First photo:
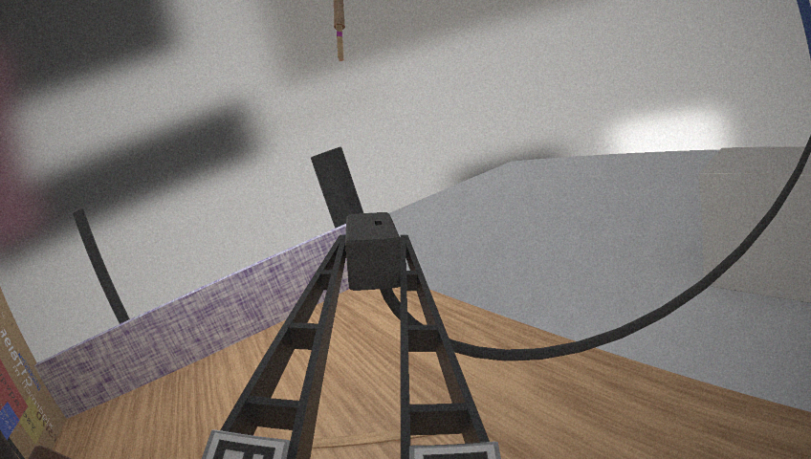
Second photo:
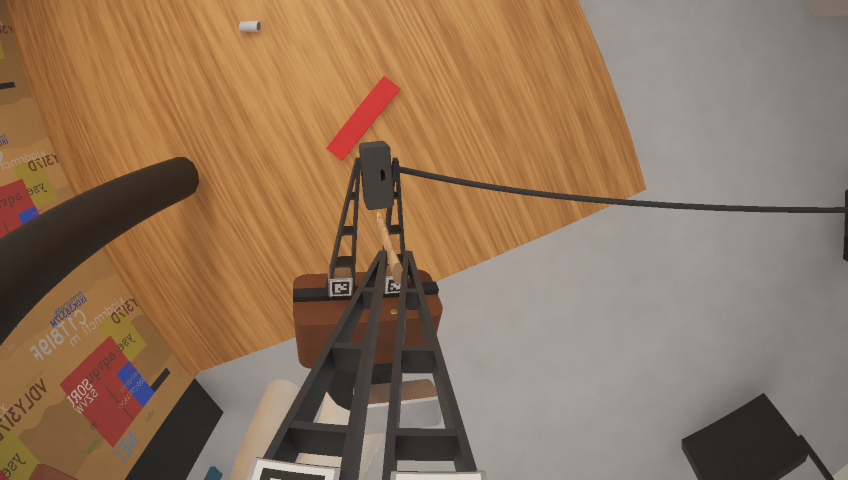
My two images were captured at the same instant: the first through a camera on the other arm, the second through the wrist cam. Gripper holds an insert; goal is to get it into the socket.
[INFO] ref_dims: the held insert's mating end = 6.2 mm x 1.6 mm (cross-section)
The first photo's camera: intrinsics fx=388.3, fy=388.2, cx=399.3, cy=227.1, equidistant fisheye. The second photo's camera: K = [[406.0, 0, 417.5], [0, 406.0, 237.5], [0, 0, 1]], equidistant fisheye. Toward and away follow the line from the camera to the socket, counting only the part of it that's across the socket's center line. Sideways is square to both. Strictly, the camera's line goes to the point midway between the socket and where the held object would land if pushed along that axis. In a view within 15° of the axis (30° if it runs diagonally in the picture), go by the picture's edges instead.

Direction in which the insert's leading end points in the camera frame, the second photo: [-0.20, -0.37, 0.91]
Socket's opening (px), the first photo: (378, 222)
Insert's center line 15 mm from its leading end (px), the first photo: (339, 15)
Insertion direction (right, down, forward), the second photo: [-0.22, -0.37, 0.90]
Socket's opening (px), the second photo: (382, 175)
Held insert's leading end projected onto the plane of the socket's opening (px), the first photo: (348, 228)
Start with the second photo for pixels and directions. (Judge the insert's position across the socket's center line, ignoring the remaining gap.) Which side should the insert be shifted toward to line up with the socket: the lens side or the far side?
the lens side
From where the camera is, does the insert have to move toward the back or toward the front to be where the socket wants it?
front
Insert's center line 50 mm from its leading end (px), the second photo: (395, 265)
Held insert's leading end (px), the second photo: (378, 217)
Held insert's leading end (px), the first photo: (341, 59)
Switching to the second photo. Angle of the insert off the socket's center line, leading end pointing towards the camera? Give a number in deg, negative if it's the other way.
-1
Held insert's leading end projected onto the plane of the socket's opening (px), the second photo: (366, 186)
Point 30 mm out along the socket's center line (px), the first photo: (374, 135)
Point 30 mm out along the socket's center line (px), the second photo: (391, 188)
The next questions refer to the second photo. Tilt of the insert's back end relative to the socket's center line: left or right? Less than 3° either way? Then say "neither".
neither
